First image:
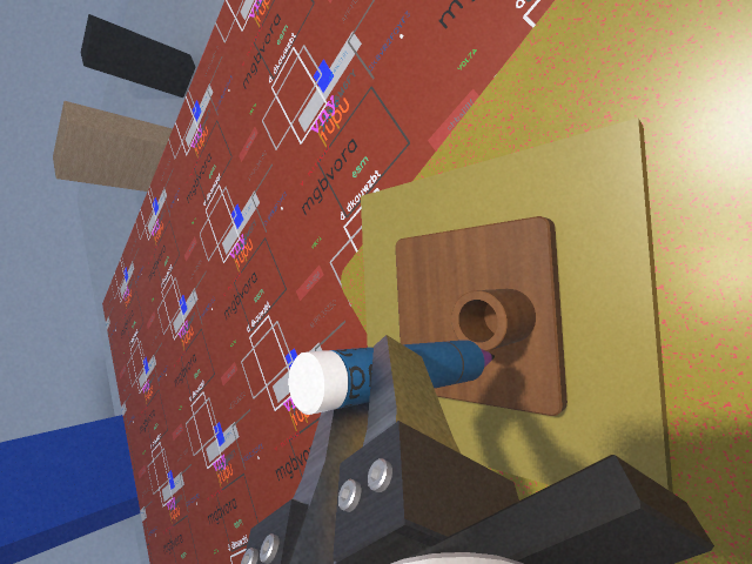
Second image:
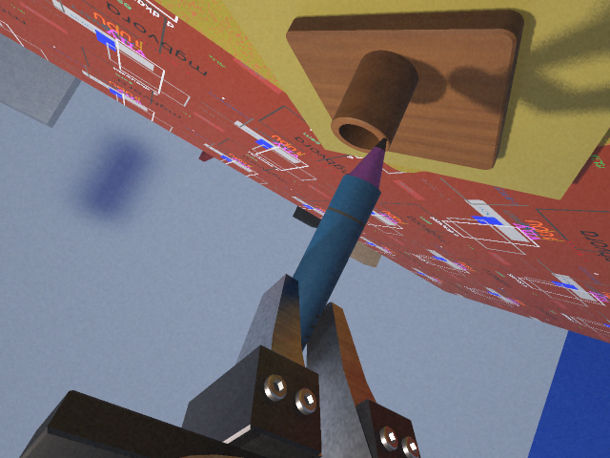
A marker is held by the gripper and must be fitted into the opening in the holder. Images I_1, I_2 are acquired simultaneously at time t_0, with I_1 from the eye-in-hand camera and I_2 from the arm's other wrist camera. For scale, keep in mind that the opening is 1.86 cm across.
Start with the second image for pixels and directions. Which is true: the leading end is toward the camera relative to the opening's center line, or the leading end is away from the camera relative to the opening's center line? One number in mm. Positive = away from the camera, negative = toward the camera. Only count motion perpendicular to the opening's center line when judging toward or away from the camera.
-13.1
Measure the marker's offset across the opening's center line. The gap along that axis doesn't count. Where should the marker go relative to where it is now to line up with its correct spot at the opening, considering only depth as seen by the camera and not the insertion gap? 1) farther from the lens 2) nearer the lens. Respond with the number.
1
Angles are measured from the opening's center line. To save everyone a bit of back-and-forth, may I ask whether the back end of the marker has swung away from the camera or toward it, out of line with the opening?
Away
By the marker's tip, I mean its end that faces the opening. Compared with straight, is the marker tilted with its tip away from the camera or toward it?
It's tilted with its tip toward the camera.
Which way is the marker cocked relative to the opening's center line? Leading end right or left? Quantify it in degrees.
2 degrees right
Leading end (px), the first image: (492, 356)
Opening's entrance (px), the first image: (477, 320)
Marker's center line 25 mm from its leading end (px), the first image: (458, 361)
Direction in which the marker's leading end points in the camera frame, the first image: [0.72, 0.07, 0.69]
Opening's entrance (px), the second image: (359, 137)
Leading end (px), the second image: (385, 138)
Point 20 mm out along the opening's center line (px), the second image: (339, 179)
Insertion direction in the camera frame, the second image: [0.42, -0.90, 0.14]
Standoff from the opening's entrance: 2.7 mm
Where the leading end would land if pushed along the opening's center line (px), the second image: (387, 132)
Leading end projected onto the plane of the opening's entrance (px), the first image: (495, 355)
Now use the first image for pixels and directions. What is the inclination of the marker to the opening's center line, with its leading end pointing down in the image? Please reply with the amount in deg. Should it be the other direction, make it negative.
5
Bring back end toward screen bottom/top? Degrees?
Toward screen bottom, 5°
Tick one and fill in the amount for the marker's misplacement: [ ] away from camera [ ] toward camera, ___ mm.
Toward camera, 3.6 mm
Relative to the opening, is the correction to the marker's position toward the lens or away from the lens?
Away from the lens
